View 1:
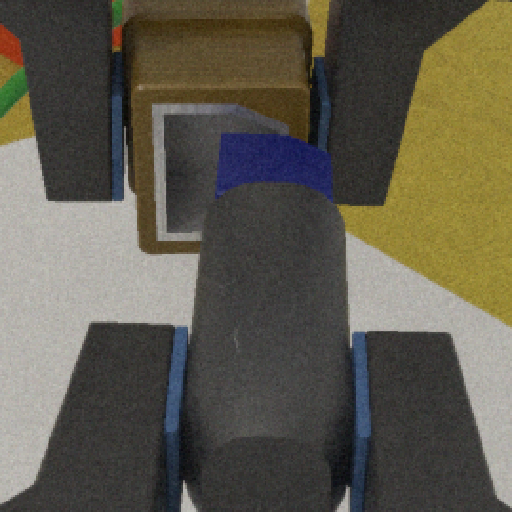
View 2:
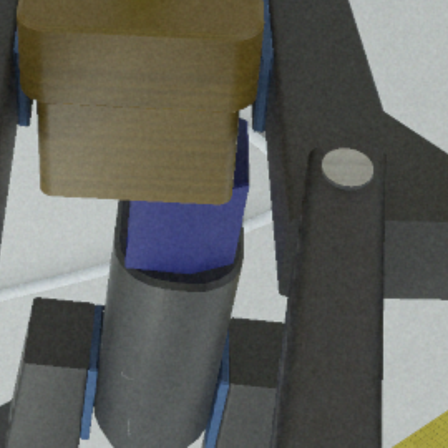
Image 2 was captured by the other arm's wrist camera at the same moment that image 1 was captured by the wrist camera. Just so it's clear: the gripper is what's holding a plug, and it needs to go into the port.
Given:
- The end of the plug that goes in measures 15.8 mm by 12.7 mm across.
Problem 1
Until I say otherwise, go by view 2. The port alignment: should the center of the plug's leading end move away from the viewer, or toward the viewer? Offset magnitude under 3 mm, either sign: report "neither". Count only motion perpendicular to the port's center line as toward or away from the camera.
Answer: neither
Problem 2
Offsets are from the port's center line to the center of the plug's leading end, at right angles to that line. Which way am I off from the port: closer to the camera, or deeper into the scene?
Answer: Deeper into the scene.
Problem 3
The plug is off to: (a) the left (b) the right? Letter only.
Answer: b
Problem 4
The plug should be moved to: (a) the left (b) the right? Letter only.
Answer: a
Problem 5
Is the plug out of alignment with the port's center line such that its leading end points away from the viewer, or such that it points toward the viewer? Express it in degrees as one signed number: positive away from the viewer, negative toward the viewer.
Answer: 1
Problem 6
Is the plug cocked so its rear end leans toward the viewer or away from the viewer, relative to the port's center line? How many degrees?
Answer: Toward, 1°
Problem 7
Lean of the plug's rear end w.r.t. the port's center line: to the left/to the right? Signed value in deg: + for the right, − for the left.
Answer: -5
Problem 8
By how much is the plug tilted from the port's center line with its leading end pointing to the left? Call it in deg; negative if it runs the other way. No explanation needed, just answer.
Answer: -5
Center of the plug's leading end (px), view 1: (274, 192)
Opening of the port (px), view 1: (221, 174)
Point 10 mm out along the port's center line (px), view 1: (224, 222)
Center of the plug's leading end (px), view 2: (194, 144)
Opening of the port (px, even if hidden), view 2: (141, 128)
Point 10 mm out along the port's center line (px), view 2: (139, 190)
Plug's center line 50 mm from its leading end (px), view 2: (148, 411)
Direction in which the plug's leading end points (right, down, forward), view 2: [0.12, -0.80, -0.59]
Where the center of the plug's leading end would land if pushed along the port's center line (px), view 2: (195, 126)
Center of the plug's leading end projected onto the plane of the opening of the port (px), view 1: (273, 179)
